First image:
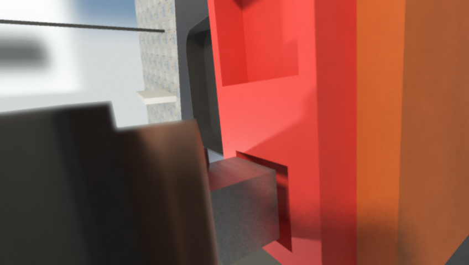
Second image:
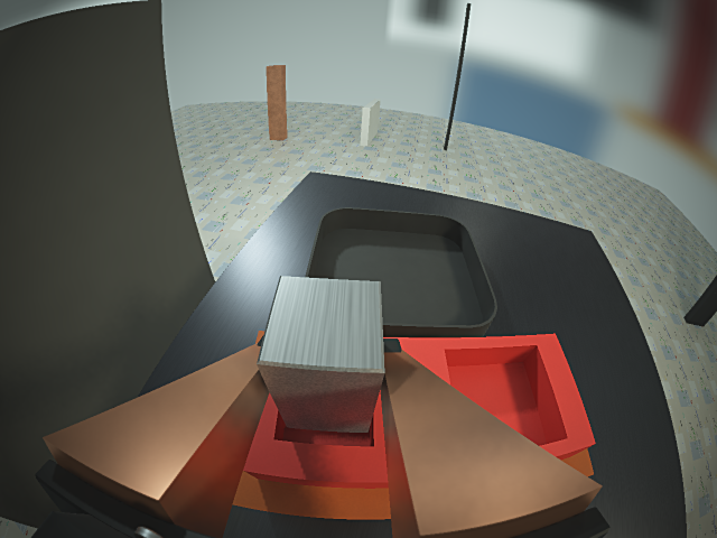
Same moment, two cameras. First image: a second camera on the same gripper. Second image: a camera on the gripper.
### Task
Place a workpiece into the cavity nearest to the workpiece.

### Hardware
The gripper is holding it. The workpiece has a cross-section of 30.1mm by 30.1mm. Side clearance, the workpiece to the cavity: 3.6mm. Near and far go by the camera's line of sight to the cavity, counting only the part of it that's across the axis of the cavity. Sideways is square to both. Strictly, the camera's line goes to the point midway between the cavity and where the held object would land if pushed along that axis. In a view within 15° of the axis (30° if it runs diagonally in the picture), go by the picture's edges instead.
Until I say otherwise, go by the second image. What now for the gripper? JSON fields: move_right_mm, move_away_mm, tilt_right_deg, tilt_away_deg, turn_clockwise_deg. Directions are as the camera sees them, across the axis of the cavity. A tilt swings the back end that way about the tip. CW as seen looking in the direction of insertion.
{"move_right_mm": -1.5, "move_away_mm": -1.2, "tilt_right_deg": 0, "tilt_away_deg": 0, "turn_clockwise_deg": 0}
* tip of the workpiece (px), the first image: (256, 192)
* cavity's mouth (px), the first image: (260, 195)
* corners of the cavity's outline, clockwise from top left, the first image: (235, 150), (287, 166), (292, 253), (241, 215)
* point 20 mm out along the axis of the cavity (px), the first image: (223, 210)
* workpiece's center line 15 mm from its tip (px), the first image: (229, 203)
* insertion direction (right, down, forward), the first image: [0.85, -0.17, 0.51]
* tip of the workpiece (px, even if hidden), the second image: (329, 396)
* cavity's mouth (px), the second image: (326, 400)
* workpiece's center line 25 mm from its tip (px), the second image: (327, 367)
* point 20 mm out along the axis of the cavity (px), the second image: (323, 378)
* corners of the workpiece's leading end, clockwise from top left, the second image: (298, 363), (365, 367), (365, 431), (289, 426)
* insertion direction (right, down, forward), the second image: [-0.07, 0.75, 0.65]
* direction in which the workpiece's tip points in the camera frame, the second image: [-0.07, 0.75, 0.65]
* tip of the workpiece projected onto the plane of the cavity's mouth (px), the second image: (329, 397)
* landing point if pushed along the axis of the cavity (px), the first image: (258, 192)
